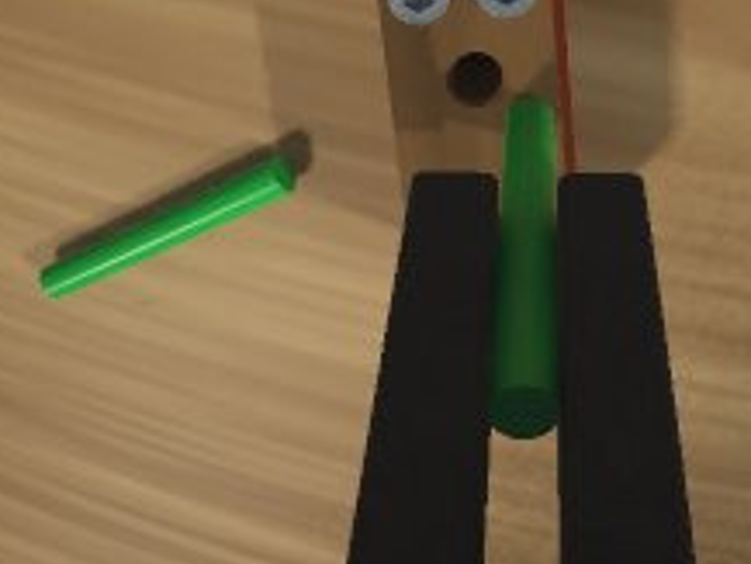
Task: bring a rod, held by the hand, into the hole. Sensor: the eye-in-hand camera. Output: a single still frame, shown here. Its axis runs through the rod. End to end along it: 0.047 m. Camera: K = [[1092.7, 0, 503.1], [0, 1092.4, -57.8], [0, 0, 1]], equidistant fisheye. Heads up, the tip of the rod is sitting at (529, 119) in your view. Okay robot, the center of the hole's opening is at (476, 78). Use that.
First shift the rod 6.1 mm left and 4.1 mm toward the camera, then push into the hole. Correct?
No. Swing the rod's tail end 5.7° toward the camera, pivoting on its tip. Then make that move, and guide it straight in.

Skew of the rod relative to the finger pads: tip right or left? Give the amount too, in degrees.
Right, 0.2°
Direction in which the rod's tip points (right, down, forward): [0.03, -0.30, 0.95]
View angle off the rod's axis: 26.7°
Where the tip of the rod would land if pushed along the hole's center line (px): (529, 118)
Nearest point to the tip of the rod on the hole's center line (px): (476, 79)
